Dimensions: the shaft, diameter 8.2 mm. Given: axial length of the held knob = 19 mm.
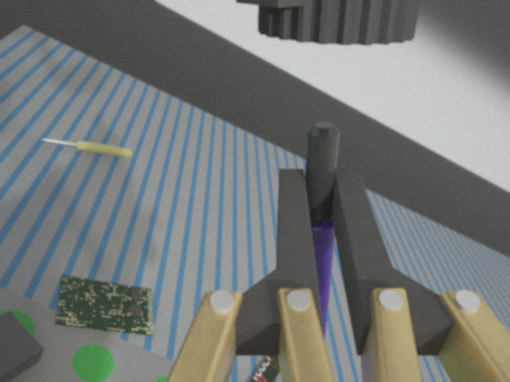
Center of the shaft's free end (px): [323, 124]
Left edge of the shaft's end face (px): [314, 124]
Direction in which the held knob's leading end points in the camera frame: [-0.02, 0.89, 0.45]
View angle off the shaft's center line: 71.0°
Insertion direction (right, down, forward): [0.00, 0.89, 0.46]
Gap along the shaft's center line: 23 mm
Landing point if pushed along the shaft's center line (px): [326, 128]
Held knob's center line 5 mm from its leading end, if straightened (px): [336, 9]
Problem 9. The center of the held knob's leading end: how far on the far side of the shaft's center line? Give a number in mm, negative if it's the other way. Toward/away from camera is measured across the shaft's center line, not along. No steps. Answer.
-2
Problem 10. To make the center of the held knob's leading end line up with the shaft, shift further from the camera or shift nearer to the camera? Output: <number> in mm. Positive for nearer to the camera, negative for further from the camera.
-2
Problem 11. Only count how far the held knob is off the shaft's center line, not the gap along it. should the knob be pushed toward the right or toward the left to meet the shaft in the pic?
toward the left
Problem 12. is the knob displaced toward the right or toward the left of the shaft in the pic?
toward the right
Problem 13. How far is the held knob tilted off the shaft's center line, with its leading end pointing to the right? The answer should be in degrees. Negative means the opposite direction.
-0.9
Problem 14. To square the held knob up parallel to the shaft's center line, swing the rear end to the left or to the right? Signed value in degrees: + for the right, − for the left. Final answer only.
-0.9
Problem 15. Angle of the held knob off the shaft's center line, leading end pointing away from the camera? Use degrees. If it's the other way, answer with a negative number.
-1.1
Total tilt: 1.5°
